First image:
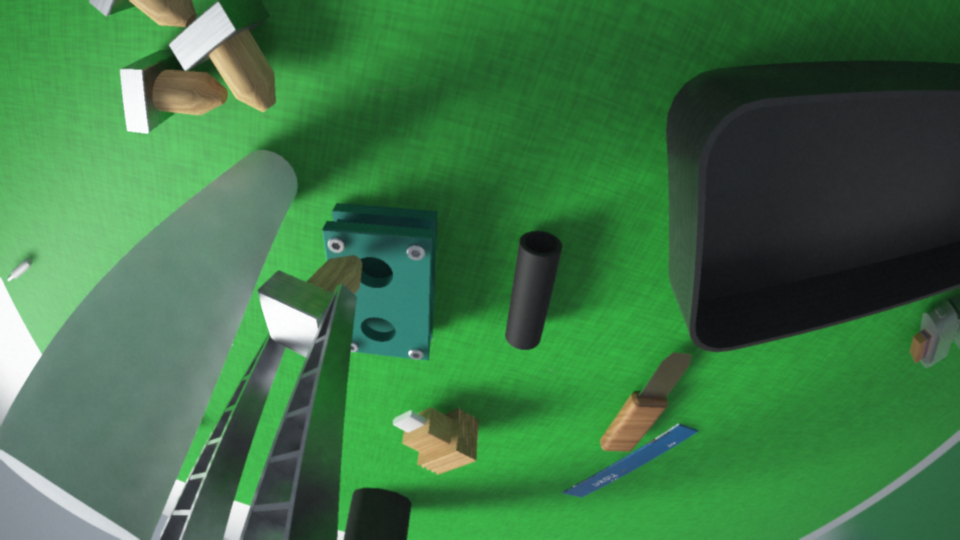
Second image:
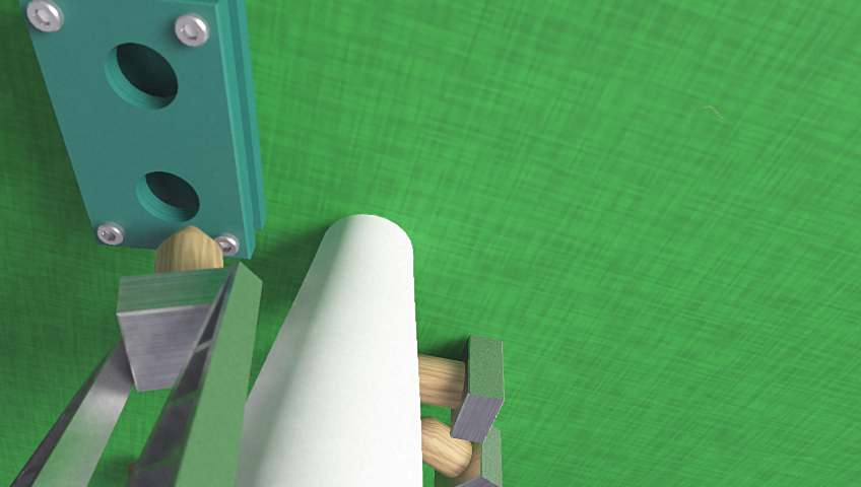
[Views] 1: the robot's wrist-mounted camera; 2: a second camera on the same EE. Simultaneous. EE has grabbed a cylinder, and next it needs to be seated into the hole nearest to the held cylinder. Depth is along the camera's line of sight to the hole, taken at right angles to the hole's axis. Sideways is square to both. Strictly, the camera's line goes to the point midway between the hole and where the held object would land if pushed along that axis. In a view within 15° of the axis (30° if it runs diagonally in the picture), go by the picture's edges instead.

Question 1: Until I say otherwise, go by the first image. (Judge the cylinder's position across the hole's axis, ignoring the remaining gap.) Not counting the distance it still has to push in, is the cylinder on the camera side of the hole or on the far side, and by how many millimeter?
On the camera side, 5.9 mm.

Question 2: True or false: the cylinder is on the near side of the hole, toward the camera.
True

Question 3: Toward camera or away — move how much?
5.9 mm away from the camera.

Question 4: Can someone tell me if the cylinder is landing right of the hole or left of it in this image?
It's landing left of it.

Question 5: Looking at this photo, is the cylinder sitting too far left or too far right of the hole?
It's sitting too far left.

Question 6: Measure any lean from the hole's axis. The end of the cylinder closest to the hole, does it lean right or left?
It leans right.
